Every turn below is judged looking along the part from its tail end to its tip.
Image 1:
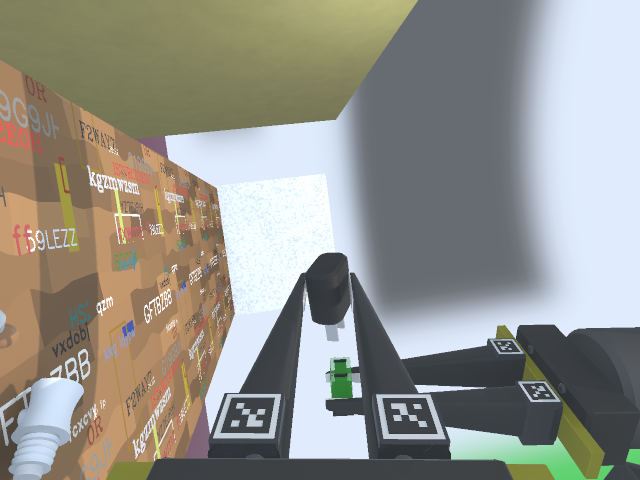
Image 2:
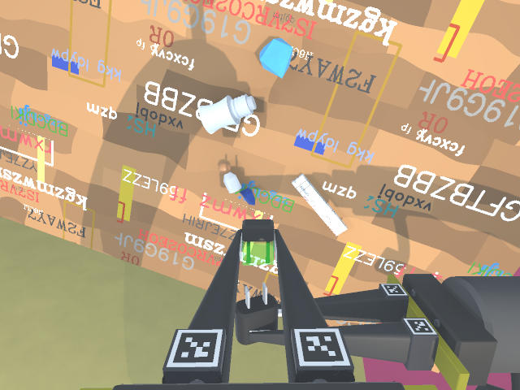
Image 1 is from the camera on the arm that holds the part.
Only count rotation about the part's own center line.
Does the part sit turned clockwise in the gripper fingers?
yes
